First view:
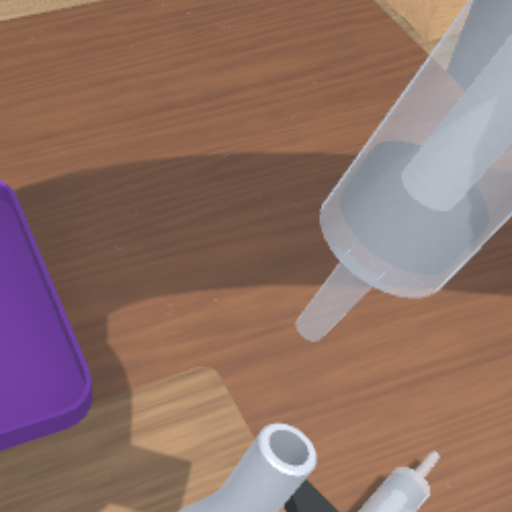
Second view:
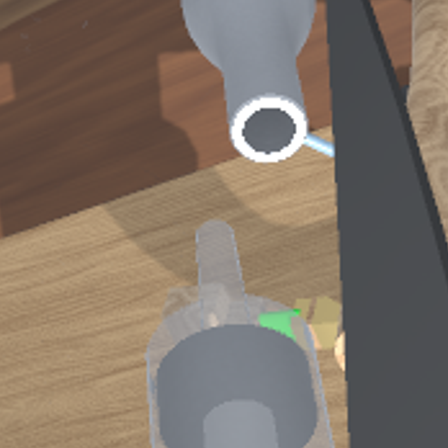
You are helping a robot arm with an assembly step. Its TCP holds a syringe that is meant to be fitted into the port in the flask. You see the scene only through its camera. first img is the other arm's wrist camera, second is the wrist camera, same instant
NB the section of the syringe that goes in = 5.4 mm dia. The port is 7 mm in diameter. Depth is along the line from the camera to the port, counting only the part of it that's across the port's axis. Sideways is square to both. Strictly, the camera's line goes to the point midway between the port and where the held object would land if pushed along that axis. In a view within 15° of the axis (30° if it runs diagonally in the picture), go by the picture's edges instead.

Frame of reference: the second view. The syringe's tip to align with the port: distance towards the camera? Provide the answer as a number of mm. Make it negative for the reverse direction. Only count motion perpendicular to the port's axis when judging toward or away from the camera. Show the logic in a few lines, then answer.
The second view: tip at (214, 234), port at (269, 130)
The first view: tip at (309, 329), port at (288, 447)
Let g be the gap along the axis, d the offset away from the second view's camera, and s the offset to the right in the second view
s ≈ -8.1 mm
In the second view it looks 10.6 mm out along the axis: 0.51 g + 0.86 d + 0.04 s = 10.6
In the first view it looks 15.1 mm out along the axis: 0.72 g - 0.59 d + 0.38 s = 15.1
Solving: g = 24.0 mm, d = -1.5 mm
Final answer: -1.5

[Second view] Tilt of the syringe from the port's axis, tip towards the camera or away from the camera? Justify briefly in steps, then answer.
Tip at (214, 234)
20 mm back along its center line: (230, 362)
If it were straight, that would be at (223, 345)
The difference has a component of 18.2 px away from the camera
At about 7.46 px/mm, that's 18.2 / 7.46 = 2.4 mm
Its back end leans asin(2.4 / 20) = 7° that way, so its tip points towards the camera
Final answer: Towards

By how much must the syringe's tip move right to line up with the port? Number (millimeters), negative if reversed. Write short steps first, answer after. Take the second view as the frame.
Tip at (214, 234), port at (269, 130)
Gap along the axis ≈ 24.0 mm
Pushed straight in, it lands at (205, 128)
Its miss has a component of 62.4 px left
Scale that way ≈ 7.75 px/mm
Offset = 62.4 / 7.75 = 8.1 mm
Final answer: 8.1
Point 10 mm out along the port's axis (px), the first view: (317, 410)
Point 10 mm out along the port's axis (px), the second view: (275, 171)
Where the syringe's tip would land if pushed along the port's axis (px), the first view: (242, 428)

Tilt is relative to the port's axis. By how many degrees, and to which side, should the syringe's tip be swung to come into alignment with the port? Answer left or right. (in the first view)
5 degrees, right

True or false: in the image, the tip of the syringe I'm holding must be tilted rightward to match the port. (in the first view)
True
